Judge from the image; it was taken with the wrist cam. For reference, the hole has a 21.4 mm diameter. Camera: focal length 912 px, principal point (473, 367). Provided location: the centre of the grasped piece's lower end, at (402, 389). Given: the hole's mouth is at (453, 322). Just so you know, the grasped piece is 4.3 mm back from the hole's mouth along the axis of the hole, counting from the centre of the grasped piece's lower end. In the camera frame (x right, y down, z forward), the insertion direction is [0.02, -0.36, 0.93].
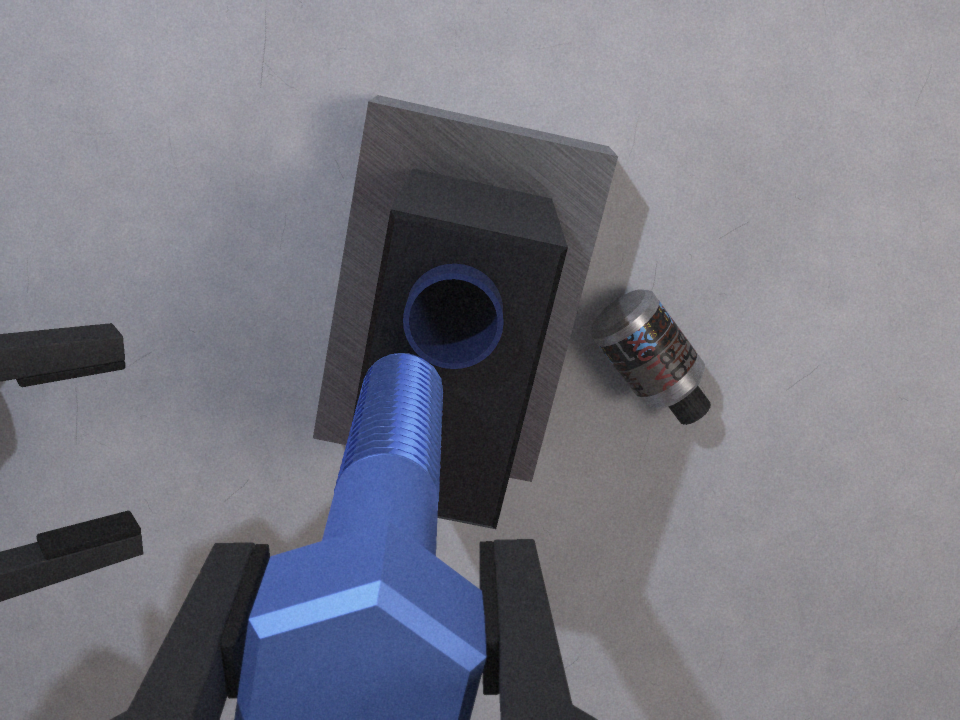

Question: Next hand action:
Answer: Tilt the grasped piece's tail end 2° left, pivoting on its tip. Move the grasped piece 9.0 mm right and 18.0 mm to the near side. Then guide it straight in.
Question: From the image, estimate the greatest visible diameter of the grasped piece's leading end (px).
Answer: 74
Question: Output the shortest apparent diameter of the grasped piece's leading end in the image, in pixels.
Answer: 68
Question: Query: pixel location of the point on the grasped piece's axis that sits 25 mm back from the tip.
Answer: (396, 432)
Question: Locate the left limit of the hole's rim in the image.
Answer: (409, 313)
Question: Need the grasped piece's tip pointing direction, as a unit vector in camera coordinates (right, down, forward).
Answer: [-0.02, -0.35, 0.93]
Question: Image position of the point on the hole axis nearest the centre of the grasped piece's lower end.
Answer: (452, 327)
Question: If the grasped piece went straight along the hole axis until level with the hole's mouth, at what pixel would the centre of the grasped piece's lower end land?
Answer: (404, 382)
